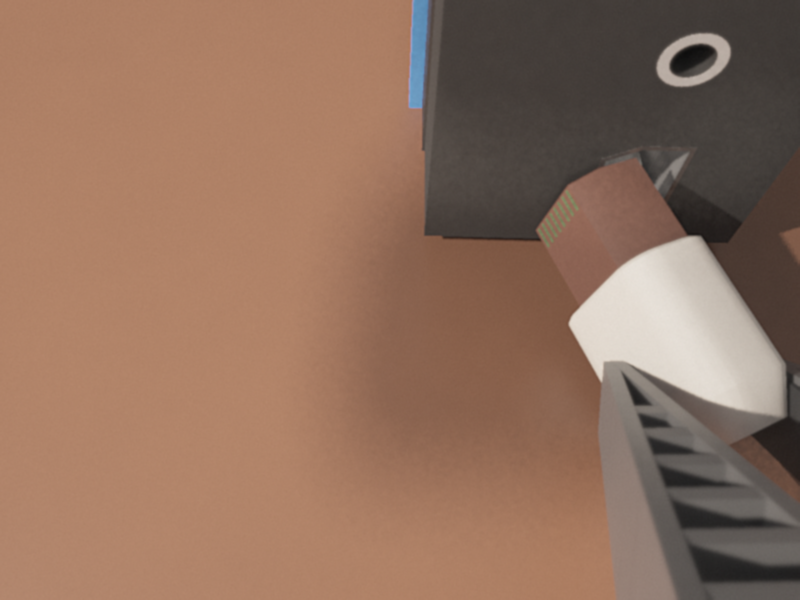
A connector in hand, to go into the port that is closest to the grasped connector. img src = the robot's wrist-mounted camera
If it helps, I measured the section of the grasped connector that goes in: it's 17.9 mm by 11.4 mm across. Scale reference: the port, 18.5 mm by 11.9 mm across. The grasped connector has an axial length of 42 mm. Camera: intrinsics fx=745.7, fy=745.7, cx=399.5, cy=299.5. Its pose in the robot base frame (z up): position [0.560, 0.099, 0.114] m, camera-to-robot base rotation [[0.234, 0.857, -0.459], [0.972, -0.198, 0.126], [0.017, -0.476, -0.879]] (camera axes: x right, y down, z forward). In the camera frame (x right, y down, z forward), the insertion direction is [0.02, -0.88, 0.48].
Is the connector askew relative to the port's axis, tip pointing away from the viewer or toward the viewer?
toward
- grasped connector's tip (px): [579, 199]

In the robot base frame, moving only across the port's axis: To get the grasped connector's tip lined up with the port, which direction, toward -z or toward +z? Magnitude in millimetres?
0 mm
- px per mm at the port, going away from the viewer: 3.7
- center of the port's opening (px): [632, 187]

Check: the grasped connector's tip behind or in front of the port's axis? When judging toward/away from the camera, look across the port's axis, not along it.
in front

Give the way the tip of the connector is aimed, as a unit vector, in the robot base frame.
[-0.98, -0.19, 0.11]

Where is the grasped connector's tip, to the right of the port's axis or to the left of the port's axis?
left

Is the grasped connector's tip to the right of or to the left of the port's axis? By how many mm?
left, 8 mm

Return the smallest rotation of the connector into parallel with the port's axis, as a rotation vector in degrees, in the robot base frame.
[-2, -6, -26]
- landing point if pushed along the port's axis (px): [578, 184]

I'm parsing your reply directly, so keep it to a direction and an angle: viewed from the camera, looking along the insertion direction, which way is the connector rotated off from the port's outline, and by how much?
clockwise 11°

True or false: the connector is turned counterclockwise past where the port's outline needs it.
False
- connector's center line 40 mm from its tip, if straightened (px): [609, 445]
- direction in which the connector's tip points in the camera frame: [-0.41, -0.85, 0.33]

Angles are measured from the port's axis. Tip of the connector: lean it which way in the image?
Right

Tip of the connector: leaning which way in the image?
Left
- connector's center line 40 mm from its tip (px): [720, 428]
